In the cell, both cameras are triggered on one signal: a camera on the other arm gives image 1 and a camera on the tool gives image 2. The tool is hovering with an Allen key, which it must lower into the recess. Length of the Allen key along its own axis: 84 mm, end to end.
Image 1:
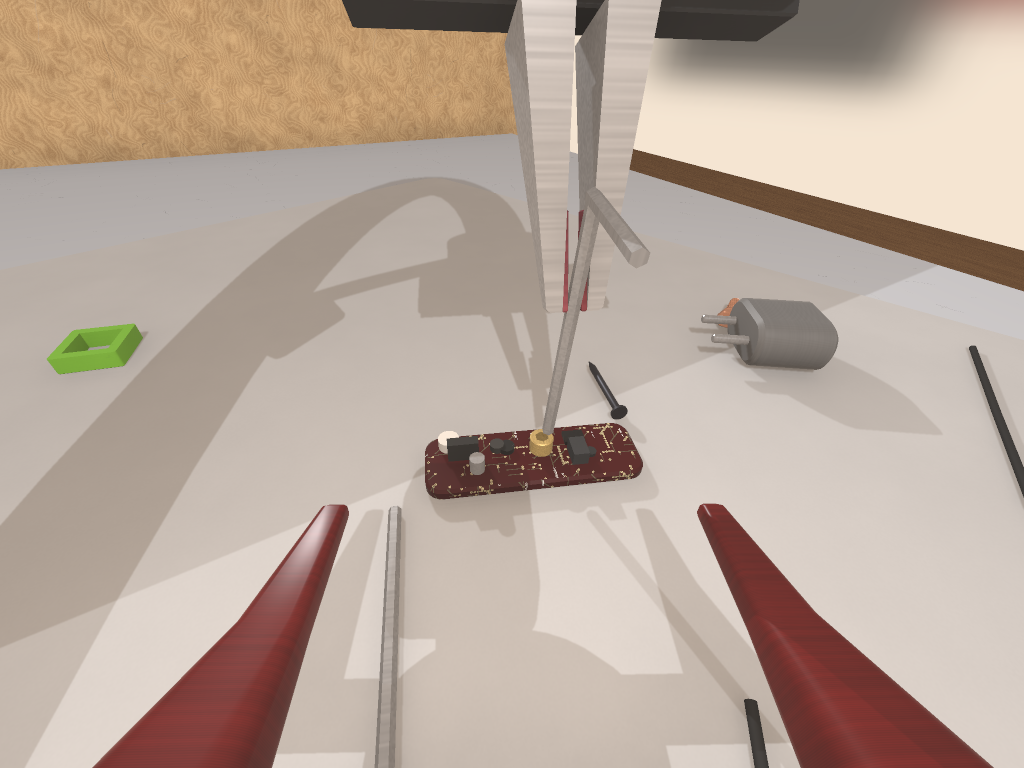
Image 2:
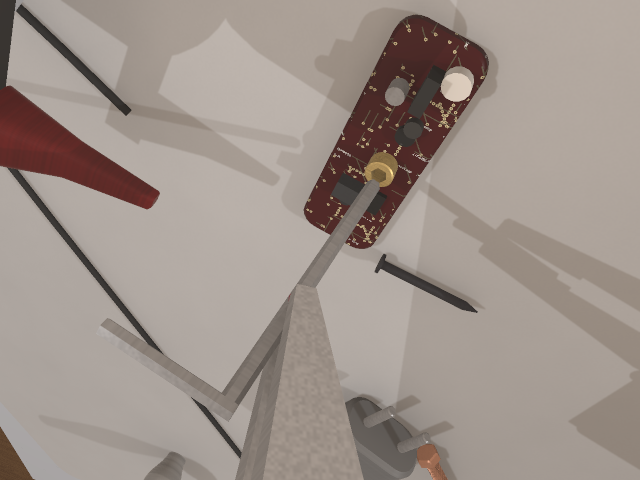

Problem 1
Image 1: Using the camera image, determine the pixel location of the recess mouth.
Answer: [541, 436]
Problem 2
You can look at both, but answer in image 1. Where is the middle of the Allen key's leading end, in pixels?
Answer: [547, 431]
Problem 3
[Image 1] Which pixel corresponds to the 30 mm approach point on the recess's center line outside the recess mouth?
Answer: [548, 370]
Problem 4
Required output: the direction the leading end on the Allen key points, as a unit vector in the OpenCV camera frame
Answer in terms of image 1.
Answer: [-0.08, 0.73, 0.68]
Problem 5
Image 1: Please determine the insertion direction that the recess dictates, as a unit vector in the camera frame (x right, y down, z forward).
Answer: [-0.03, 0.78, 0.62]
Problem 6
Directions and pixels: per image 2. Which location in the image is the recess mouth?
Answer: [378, 175]
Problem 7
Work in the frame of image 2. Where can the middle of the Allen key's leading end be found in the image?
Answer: [373, 184]
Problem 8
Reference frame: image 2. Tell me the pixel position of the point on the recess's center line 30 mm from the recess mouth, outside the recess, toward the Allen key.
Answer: [348, 238]
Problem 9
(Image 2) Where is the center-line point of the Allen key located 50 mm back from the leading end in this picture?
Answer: [297, 298]
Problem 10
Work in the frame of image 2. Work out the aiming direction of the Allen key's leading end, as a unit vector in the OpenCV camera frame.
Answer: [0.43, -0.59, 0.68]
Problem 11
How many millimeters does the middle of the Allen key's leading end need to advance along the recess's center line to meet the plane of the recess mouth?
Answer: 2 mm
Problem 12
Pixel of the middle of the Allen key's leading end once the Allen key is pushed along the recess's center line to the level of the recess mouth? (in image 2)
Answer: [376, 180]
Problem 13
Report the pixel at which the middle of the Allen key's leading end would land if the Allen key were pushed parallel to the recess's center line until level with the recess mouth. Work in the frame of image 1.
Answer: [547, 435]
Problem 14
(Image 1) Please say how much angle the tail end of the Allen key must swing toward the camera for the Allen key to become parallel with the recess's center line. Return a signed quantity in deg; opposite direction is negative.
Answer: -4.2
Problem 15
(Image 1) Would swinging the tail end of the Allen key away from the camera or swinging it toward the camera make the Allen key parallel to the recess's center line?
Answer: away
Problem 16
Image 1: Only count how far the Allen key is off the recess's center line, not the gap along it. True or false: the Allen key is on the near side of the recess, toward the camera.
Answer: False
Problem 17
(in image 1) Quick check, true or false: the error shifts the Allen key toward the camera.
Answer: False
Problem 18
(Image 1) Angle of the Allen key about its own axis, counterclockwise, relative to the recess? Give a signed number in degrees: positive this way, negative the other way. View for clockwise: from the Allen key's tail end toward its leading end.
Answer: 0.0
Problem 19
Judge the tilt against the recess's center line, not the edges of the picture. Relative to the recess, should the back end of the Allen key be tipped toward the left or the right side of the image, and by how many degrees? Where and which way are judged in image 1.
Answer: Toward the left side, 3.6 degrees
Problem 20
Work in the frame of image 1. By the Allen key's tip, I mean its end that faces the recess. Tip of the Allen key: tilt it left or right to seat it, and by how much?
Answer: Right by 3.6°
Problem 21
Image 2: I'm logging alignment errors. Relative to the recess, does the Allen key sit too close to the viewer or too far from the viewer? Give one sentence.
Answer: It sits too far from the viewer.
